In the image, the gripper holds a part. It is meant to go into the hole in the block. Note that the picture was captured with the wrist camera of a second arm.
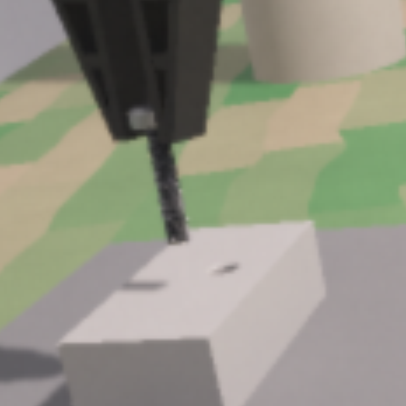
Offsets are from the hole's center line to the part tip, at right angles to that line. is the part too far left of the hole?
yes
